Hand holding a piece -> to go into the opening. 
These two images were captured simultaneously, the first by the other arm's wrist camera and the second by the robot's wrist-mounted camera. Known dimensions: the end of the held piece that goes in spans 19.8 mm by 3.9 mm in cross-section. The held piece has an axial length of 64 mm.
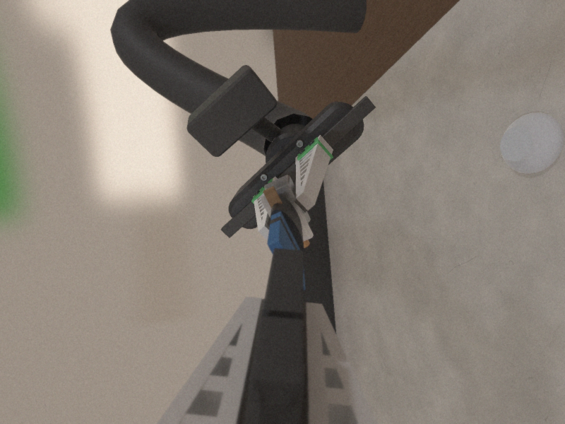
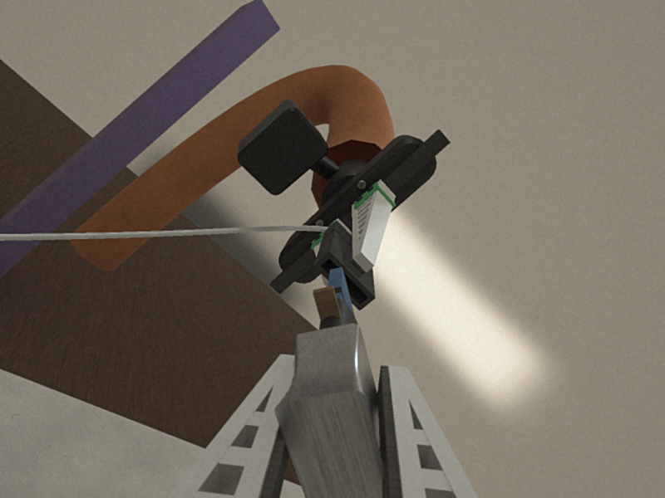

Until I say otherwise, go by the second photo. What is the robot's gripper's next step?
Roll the piece 30° counterclockwise, as seen from its back end. Then guide it straight in.
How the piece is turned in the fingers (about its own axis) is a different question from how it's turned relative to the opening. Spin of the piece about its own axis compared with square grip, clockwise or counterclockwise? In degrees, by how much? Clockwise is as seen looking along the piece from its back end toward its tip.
18° counterclockwise
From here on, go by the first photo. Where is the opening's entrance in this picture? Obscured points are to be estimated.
(285, 287)
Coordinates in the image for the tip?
(286, 268)
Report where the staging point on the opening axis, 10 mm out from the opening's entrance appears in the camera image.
(286, 269)
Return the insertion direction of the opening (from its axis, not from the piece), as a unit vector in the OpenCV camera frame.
[-0.06, 0.34, -0.94]
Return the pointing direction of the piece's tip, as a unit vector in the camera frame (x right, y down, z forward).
[-0.02, 0.34, -0.94]
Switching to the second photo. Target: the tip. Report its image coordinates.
(343, 295)
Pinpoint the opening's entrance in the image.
(344, 282)
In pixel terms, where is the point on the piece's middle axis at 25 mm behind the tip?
(342, 335)
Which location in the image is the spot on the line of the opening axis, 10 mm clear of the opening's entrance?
(343, 294)
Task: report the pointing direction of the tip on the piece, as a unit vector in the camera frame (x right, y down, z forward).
[0.04, -0.30, 0.95]
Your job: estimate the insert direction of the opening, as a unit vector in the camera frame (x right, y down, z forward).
[0.07, -0.33, 0.94]
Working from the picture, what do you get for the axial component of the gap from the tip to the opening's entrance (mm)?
10.5
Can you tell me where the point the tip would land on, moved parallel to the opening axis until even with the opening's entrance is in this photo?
(344, 281)
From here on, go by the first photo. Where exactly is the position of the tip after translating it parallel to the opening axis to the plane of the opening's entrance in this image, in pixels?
(285, 287)
